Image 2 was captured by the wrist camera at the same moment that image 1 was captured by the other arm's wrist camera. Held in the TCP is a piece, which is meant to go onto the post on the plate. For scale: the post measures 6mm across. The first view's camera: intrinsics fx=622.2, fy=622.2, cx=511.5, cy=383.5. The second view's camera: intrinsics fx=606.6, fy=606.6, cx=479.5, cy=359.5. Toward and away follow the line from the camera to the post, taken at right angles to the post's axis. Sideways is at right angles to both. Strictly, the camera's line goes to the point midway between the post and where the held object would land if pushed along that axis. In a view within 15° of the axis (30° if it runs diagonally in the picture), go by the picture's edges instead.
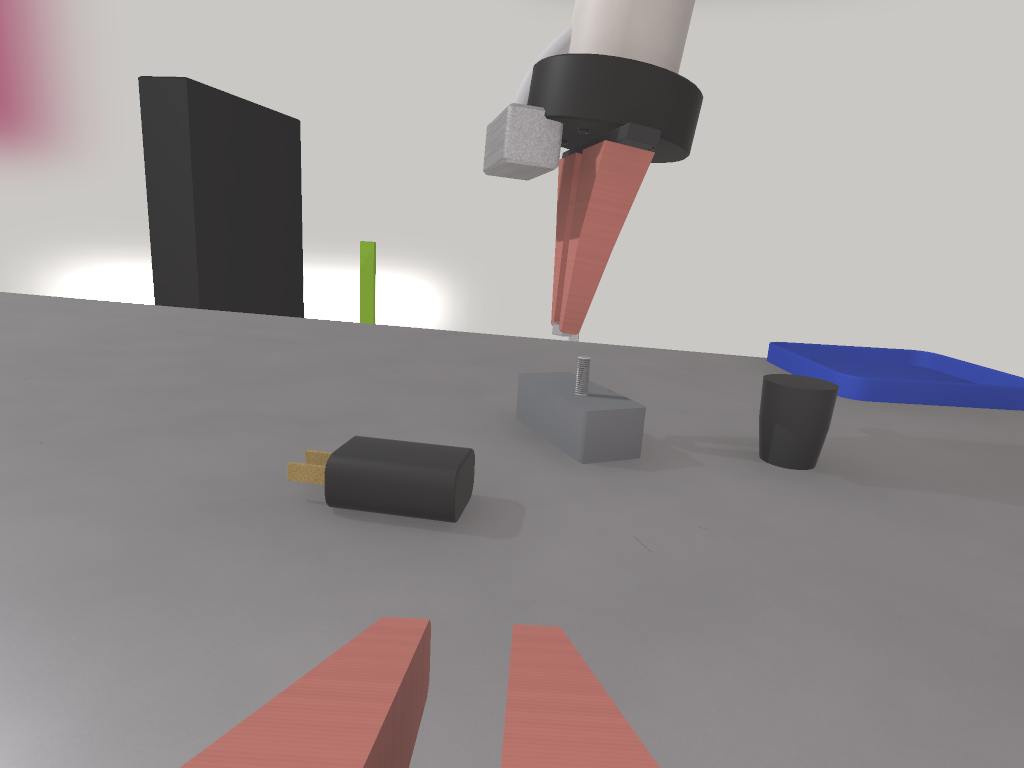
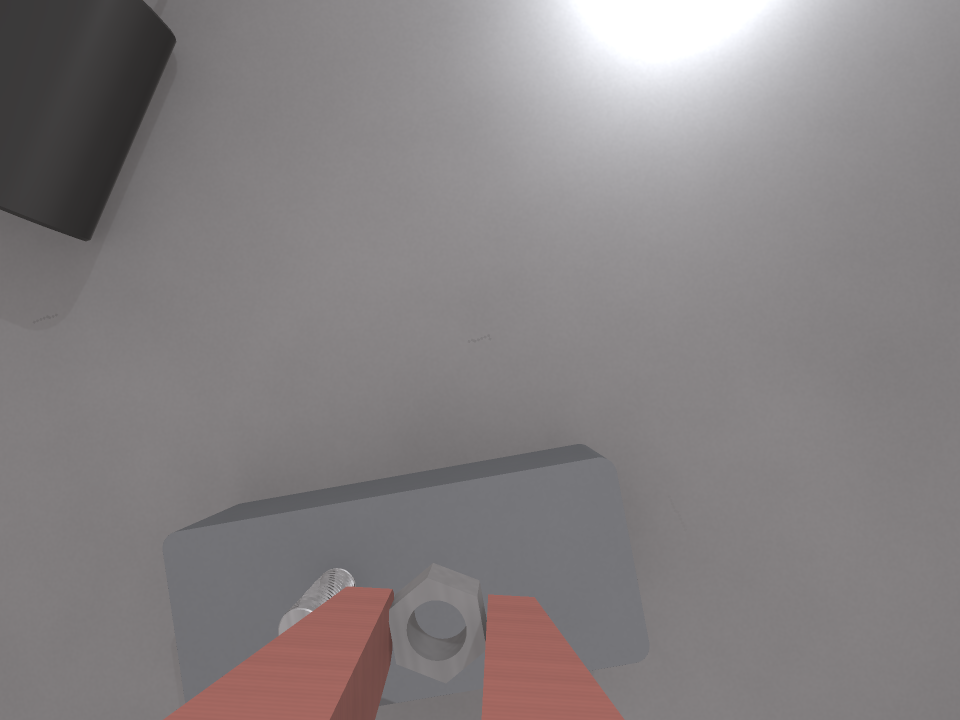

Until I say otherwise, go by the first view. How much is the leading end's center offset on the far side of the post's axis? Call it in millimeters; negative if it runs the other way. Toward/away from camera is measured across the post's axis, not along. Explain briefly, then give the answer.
The first view: leading end at (562, 334), post at (584, 357)
The second view: leading end at (442, 610), post at (300, 631)
Let g be the gap along the axis, d the offset away from the first view's camera, and s the offset to the right in the first view
s ≈ -11.1 mm
In the first view it looks 9.8 mm out along the axis: 0.98 g + 0.18 d = 9.8
In the second view it looks 10.8 mm across the axis (right is positive): 0.94 d + 0.34 s = 10.8
Solving: g = 7.2 mm, d = 15.5 mm
=> 15.5
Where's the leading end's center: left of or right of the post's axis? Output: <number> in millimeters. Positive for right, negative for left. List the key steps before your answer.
Leading end at (562, 334), post at (584, 357)
Gap along the axis ≈ 7.1 mm
Pushed straight on, it lands at (561, 349)
Its miss has a component of 24.0 px left
Scale that way ≈ 2.15 px/mm
Offset = 24.0 / 2.15 = 11.2 mm
=> -11.2
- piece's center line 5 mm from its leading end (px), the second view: (436, 630)
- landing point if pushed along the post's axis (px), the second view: (447, 589)
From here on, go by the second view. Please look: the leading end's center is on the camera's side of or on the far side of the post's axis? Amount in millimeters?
camera's side, 13.7 mm
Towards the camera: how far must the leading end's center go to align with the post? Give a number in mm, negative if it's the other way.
-13.7
